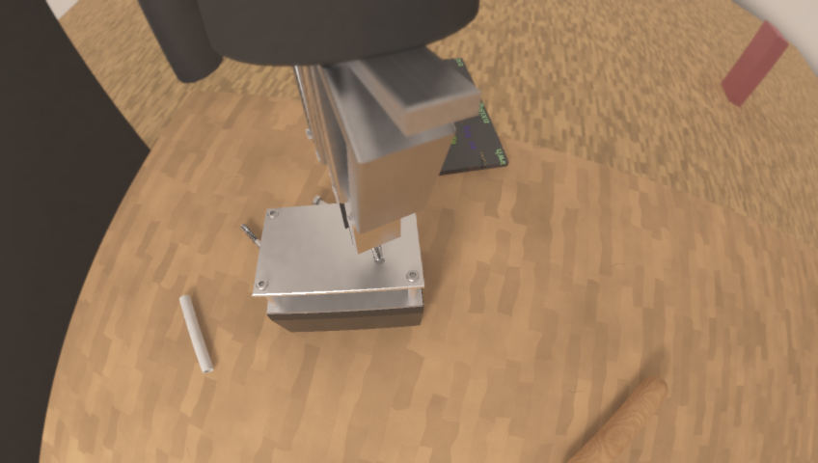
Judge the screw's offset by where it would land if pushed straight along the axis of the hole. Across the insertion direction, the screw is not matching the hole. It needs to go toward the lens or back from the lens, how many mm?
Toward the lens, 1 mm.

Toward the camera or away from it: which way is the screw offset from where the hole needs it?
Away
